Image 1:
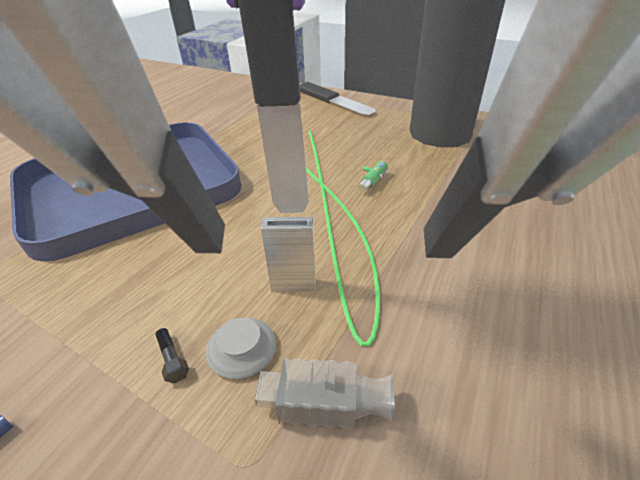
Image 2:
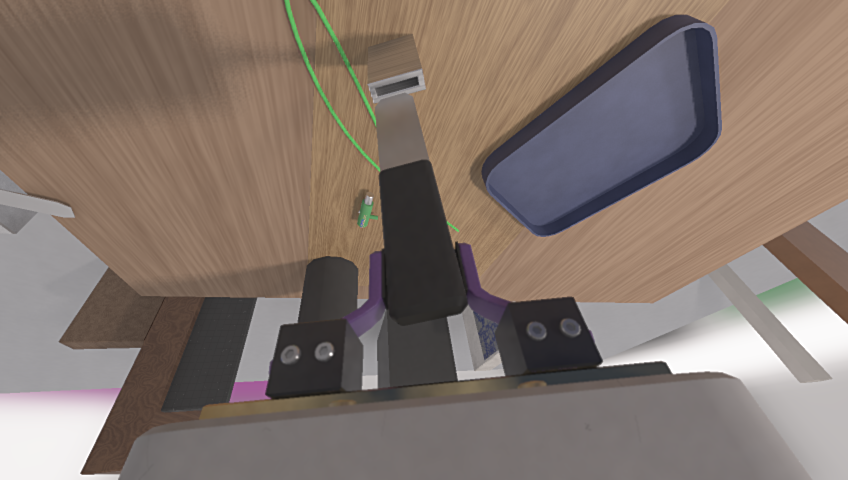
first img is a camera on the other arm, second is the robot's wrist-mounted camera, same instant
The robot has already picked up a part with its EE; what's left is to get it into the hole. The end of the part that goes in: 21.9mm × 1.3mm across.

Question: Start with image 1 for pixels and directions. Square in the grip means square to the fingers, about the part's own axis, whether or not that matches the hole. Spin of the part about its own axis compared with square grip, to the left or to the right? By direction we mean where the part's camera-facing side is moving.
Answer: Right

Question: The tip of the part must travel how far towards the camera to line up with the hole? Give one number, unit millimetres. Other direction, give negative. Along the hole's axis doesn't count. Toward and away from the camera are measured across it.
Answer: 1.1

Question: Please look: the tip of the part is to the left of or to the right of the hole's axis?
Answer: Right

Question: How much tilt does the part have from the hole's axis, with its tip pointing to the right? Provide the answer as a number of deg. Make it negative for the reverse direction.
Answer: 2

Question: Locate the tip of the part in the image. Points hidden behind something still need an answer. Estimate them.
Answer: (292, 212)

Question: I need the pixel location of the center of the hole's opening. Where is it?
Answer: (287, 222)

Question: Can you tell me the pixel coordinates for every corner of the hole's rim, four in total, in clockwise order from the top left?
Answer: (267, 220), (307, 219), (307, 224), (266, 224)

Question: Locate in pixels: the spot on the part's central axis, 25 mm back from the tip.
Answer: (287, 177)

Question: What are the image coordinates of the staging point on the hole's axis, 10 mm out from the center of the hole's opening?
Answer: (285, 209)

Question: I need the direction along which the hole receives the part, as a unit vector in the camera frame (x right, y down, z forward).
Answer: [0.01, 0.75, 0.66]

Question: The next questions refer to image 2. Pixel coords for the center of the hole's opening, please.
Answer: (397, 87)

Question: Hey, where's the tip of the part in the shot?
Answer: (392, 96)

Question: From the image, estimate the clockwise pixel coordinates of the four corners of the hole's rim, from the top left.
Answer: (374, 88), (417, 76), (419, 85), (377, 97)

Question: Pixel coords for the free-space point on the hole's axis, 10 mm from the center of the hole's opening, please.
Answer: (398, 95)

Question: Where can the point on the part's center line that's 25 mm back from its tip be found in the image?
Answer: (396, 119)

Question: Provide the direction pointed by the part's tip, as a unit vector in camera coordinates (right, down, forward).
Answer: [-0.13, -0.80, 0.59]

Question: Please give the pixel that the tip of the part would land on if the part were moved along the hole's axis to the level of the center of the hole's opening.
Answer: (392, 91)

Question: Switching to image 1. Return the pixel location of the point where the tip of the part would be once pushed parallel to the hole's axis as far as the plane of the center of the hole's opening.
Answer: (292, 220)
